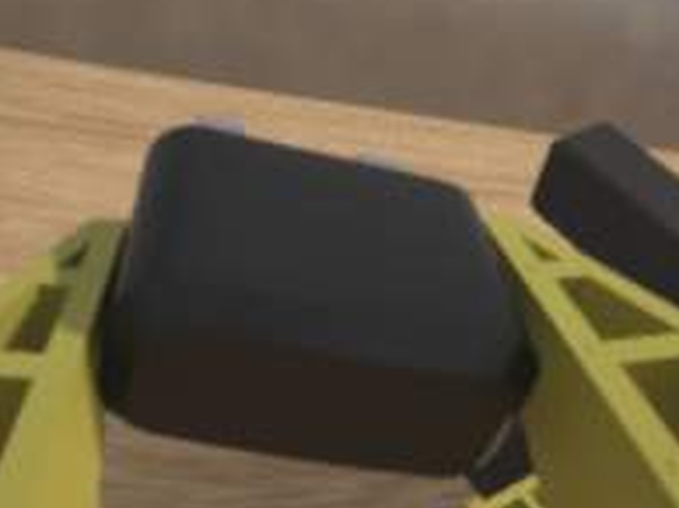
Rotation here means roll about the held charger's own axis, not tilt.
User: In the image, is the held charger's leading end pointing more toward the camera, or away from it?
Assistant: away

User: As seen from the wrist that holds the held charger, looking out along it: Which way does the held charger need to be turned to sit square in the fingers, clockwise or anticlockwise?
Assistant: anticlockwise

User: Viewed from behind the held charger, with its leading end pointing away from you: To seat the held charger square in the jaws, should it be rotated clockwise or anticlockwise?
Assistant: anticlockwise
